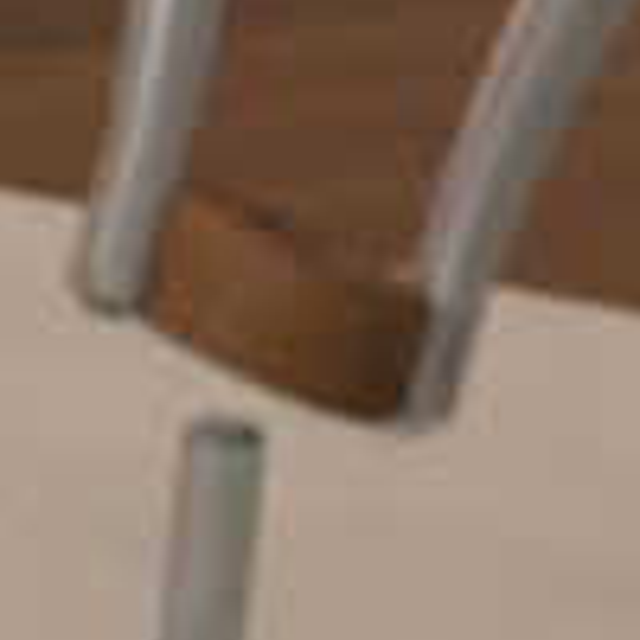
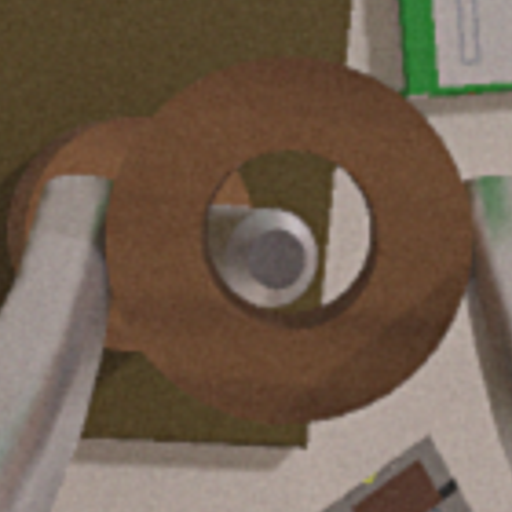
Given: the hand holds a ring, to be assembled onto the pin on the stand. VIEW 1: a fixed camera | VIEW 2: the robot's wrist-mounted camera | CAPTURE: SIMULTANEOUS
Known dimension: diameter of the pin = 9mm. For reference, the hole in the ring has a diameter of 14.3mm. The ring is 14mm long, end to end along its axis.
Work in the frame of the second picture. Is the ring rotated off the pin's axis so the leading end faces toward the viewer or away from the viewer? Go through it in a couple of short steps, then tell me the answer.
Leading end at (288, 231)
10 mm back along its center line: (288, 237)
If it were straight, that would be at (329, 236)
The difference has a component of 37.7 px toward the viewer
At about 11.46 px/mm, that's 37.7 / 11.46 = 3.3 mm
Its rear end leans asin(3.3 / 10) = 19° that way, so its leading end points away from the viewer
So: away
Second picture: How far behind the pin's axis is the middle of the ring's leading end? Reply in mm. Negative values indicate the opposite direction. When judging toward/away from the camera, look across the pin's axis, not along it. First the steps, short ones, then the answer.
The second picture: leading end at (288, 231), pin at (277, 259)
The first picture: leading end at (251, 363), pin at (225, 418)
Let g be the gap along the axis, d the offset away from the second picture's camera, and s the offset downward in the second picture
s ≈ -2.7 mm
In the second picture it looks 0.5 mm out along the axis: 0.33 g + 0.94 d + 0.03 s = 0.5
In the first picture it looks 5.9 mm out along the axis: 0.97 g - 0.02 d + 0.25 s = 5.9
Solving: g = 6.7 mm, d = -1.7 mm
So: -1.7
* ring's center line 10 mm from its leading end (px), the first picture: (293, 274)
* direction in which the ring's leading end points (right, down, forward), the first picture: [-0.42, 0.89, 0.17]
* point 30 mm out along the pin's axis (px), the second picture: (410, 284)
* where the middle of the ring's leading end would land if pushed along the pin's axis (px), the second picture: (264, 227)
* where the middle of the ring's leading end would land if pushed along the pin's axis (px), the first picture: (244, 426)
